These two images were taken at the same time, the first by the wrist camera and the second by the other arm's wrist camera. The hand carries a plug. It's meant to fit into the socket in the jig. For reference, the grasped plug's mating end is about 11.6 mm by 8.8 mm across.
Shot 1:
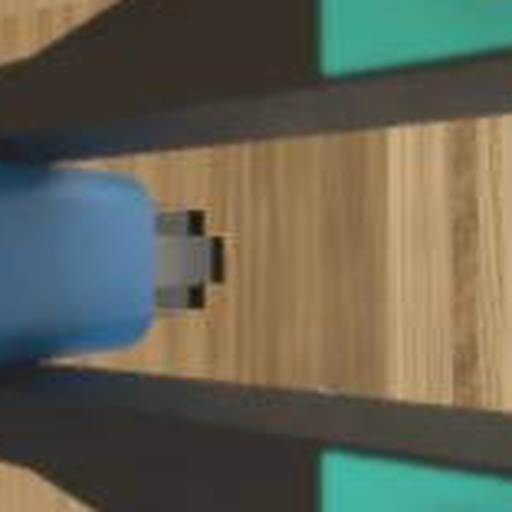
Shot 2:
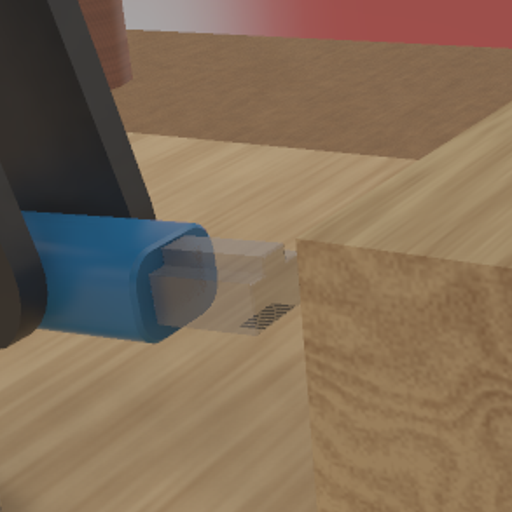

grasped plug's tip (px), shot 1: x=157, y=260
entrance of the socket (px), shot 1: x=172, y=260
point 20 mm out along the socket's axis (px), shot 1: x=105, y=260
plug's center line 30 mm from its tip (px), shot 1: x=13, y=262
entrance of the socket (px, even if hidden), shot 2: x=409, y=347
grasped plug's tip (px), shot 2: x=279, y=292
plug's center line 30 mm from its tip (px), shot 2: x=86, y=273
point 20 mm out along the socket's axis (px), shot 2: x=263, y=321
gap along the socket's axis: 17 mm
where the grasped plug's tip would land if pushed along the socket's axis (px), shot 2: x=407, y=313
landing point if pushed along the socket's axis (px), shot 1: x=211, y=260
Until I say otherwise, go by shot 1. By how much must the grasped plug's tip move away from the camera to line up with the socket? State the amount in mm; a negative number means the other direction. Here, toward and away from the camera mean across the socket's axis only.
+4
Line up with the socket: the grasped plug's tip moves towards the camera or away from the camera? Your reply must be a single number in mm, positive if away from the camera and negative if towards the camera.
+4
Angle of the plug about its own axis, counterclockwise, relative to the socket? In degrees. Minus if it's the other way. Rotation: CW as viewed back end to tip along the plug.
0
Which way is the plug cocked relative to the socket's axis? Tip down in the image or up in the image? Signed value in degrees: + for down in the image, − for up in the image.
-1
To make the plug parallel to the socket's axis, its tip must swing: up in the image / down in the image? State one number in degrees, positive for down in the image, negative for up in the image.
+1
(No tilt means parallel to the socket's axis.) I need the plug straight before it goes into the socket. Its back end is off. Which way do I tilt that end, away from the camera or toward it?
Toward the camera.
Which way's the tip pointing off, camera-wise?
Toward the camera.
